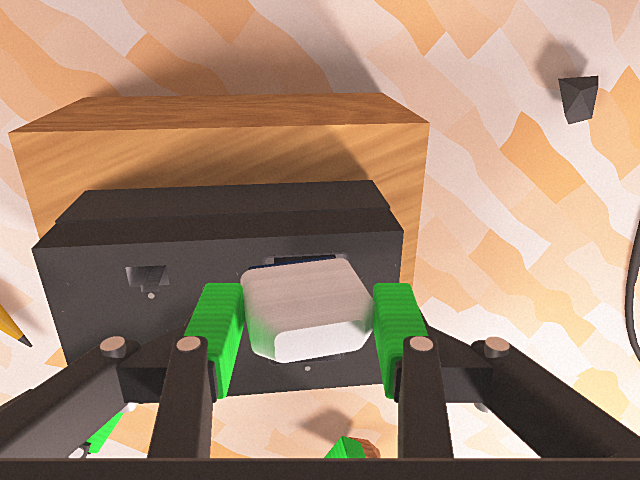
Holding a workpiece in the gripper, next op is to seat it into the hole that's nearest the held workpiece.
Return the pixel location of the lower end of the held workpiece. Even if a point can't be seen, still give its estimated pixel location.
[292, 271]
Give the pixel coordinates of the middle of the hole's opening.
[306, 267]
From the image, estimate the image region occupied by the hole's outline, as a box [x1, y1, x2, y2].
[264, 253, 346, 280]
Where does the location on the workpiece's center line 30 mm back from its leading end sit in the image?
[318, 334]
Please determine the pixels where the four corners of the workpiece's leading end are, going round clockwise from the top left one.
[248, 266], [333, 255], [333, 277], [249, 288]
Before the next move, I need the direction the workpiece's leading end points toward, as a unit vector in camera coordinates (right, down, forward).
[-0.26, -0.44, 0.86]
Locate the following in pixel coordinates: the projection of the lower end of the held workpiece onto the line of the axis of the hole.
[309, 284]
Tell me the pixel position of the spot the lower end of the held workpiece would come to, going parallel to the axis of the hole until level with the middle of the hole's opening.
[290, 255]
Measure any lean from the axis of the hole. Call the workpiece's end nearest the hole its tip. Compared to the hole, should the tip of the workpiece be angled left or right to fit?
Right.
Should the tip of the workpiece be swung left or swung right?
It should be swung right.
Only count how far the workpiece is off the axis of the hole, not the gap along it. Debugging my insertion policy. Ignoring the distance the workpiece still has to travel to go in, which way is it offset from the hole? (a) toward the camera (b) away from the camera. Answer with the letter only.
a
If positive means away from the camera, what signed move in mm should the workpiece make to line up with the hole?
+5.0 mm
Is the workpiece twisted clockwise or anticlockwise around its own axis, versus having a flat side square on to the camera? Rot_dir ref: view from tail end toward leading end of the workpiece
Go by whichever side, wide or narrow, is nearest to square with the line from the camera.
clockwise
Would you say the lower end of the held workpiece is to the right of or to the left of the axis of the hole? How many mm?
left, 4.5 mm
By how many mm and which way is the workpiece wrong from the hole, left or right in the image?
4.5 mm left
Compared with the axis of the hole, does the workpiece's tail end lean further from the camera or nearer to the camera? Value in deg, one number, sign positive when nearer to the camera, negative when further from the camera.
-2
